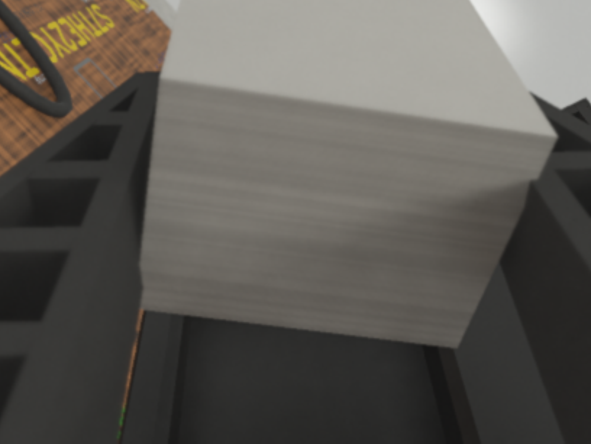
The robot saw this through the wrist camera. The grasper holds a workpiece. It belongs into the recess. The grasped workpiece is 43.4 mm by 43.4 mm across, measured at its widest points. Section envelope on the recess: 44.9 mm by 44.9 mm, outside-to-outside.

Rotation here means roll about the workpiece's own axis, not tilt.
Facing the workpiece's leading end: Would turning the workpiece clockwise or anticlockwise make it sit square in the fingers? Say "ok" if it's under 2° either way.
ok

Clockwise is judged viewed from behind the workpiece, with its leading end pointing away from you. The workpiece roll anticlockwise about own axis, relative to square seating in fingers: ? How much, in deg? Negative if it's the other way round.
0
